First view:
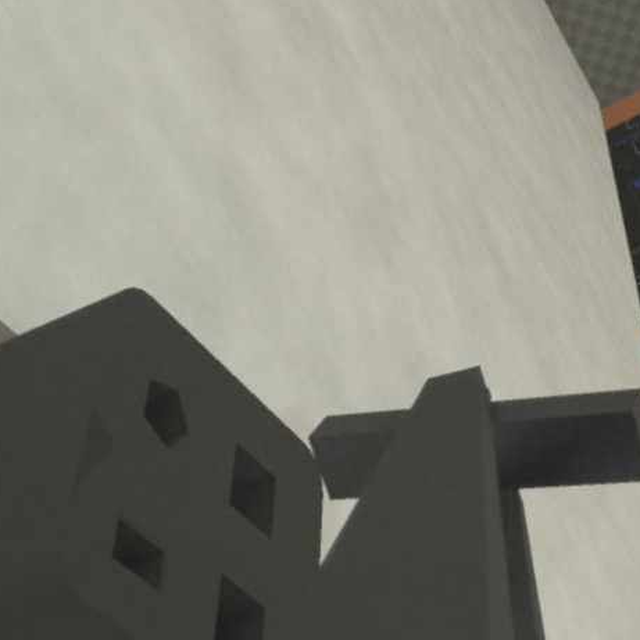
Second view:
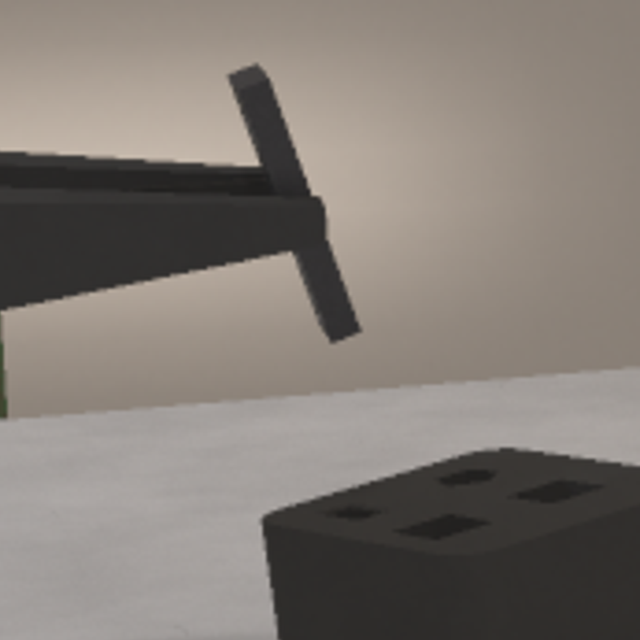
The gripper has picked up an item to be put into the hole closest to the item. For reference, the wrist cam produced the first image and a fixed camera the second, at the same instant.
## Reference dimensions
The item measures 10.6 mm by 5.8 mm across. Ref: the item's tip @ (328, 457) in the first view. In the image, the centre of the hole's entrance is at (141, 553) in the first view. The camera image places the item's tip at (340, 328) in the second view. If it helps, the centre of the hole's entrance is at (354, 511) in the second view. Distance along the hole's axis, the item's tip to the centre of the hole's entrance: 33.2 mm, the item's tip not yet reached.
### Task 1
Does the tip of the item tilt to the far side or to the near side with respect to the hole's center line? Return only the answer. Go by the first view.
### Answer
far side
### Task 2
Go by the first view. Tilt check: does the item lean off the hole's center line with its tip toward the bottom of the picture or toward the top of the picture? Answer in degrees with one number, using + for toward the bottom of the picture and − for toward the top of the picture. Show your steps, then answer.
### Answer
Tip at (328, 457)
30 mm back along its center line: (511, 444)
If it were straight, that would be at (509, 387)
The difference has a component of 53.1 px toward the bottom of the picture
At about 7.25 px/mm, that's 53.1 / 7.25 = 7.3 mm
Its rear end leans asin(7.3 / 30) = 14° that way, so its tip points toward the top of the picture
Answer: -14
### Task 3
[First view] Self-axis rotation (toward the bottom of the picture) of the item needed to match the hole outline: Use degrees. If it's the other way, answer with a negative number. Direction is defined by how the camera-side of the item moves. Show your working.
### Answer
Across its tip, its midline runs from (317, 426) to (339, 488)
Matched to the hole, that would run from (310, 438) to (345, 476)
So it's rolled about 26° toward the top of the picture
Answer: 26
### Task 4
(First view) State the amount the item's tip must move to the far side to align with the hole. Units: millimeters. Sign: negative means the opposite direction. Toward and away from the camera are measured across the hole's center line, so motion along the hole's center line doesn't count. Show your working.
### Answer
The first view: tip at (328, 457), hole at (141, 553)
The second view: tip at (340, 328), hole at (354, 511)
Let g be the gap along the axis, d the offset away from the first view's camera, and s the offset downward in the first view
s ≈ -3.3 mm
In the first view it looks 28.1 mm out along the axis: 0.82 g + 0.57 d + 0.01 s = 28.1
In the second view it looks 2.1 mm across the axis (right is positive): 0.97 d - 0.26 s = 2.1
Solving: g = 33.4 mm, d = 1.3 mm
Answer: -1.3
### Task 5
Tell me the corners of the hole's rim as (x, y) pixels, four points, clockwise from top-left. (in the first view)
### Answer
(122, 516), (167, 551), (161, 589), (114, 555)
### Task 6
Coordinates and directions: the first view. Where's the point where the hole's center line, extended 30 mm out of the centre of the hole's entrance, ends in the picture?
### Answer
(312, 488)
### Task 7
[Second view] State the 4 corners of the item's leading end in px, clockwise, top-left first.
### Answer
(319, 325), (349, 313), (361, 332), (331, 344)
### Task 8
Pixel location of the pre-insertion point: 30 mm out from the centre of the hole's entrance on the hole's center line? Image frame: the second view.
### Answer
(331, 350)
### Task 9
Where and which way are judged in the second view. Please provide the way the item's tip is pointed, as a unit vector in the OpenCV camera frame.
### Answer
[0.25, 0.87, 0.43]
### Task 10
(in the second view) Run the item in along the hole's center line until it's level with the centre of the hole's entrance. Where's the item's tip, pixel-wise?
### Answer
(365, 506)
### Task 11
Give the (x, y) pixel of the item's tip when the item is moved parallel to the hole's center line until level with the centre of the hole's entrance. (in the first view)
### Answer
(140, 530)
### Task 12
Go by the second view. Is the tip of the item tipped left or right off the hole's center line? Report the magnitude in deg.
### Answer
right, 11 degrees
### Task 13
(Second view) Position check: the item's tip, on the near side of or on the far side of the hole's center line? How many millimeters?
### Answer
far side, 2.9 mm
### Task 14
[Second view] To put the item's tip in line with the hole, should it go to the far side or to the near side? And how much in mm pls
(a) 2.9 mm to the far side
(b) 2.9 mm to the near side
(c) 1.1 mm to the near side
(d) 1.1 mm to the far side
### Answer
b
